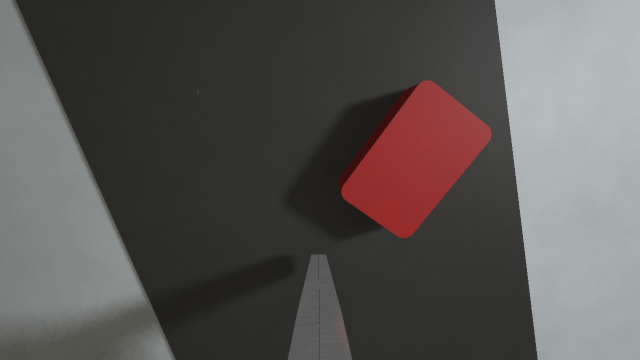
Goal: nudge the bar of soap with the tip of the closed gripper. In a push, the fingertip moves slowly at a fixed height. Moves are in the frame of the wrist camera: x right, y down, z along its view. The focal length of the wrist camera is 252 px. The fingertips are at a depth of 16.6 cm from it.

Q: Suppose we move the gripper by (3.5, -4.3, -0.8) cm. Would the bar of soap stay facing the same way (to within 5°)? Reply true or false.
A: true

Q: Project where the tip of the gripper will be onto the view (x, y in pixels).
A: (375, 199)
